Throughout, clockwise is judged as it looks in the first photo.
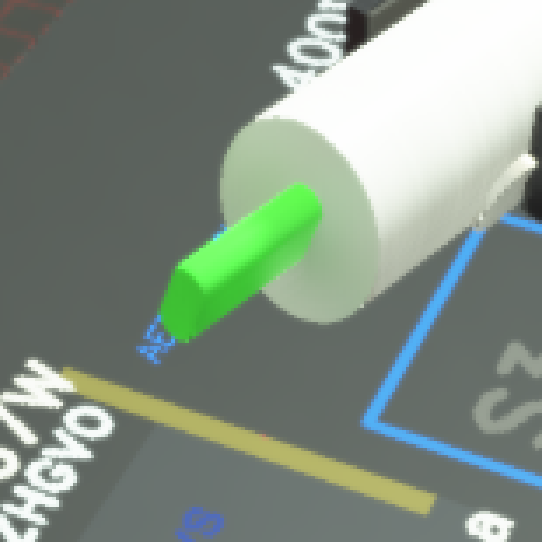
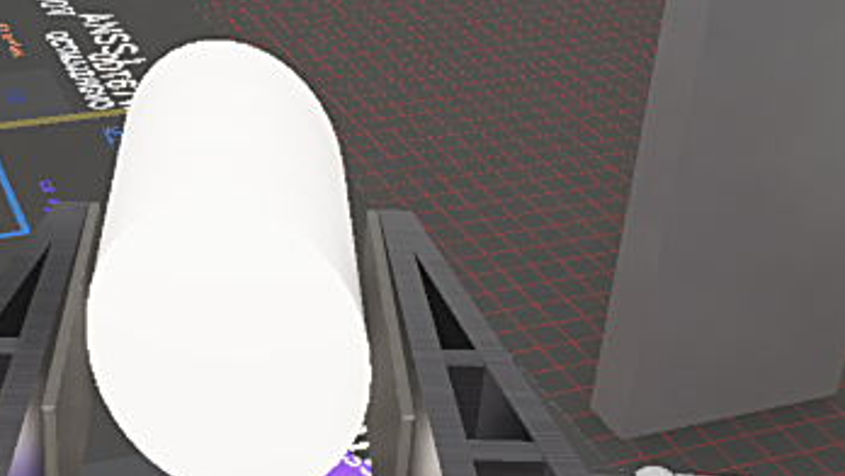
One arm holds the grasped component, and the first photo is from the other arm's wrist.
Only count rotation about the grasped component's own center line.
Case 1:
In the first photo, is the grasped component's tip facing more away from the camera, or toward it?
toward

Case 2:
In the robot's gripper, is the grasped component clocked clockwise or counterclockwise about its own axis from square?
clockwise
